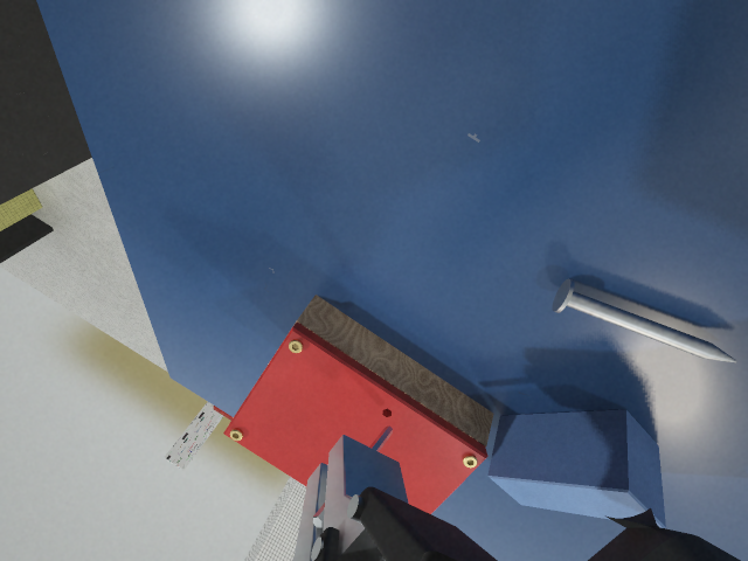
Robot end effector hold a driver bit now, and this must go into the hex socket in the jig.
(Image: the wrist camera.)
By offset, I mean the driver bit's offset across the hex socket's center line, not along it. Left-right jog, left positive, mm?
1.4 mm
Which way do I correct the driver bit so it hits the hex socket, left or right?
left
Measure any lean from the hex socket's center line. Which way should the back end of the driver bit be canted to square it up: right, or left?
It should be canted right.
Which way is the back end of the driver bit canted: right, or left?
It's canted left.
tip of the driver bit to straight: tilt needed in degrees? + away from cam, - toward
-8°
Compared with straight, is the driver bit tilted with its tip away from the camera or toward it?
It's tilted with its tip away from the camera.
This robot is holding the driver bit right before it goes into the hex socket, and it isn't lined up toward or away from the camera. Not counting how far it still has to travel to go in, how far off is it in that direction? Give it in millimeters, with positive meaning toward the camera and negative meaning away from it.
-1.5 mm
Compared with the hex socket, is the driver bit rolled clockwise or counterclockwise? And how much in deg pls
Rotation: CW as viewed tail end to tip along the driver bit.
Hard to tell from this view: probably between 7° clockwise and 30° counterclockwise. I'd look again from closer, or from another side.
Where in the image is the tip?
(389, 429)
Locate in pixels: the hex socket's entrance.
(387, 413)
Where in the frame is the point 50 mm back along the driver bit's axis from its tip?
(324, 513)
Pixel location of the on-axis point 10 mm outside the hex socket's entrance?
(385, 428)
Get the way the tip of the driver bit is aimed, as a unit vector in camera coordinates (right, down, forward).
[0.42, -0.08, 0.90]
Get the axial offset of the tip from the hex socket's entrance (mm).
8.5 mm
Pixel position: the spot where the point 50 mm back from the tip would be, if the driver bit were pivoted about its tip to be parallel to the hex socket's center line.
(379, 552)
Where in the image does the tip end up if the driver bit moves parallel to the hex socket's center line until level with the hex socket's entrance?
(390, 416)
